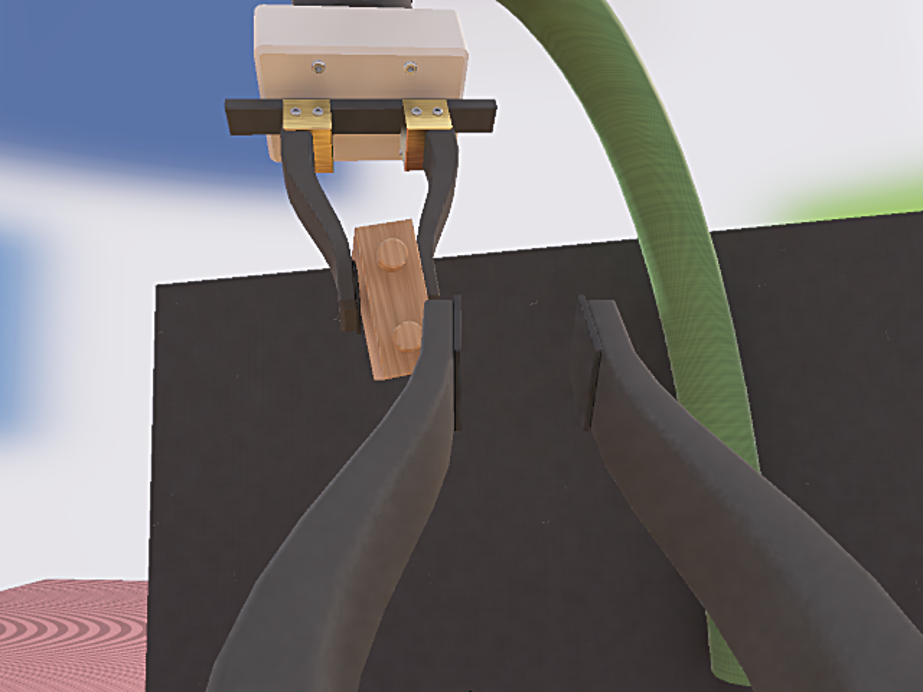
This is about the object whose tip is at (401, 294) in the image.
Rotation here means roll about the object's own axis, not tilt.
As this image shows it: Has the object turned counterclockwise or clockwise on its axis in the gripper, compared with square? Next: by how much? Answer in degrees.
Counterclockwise, 7°
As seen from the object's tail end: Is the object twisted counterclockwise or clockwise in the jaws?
Clockwise
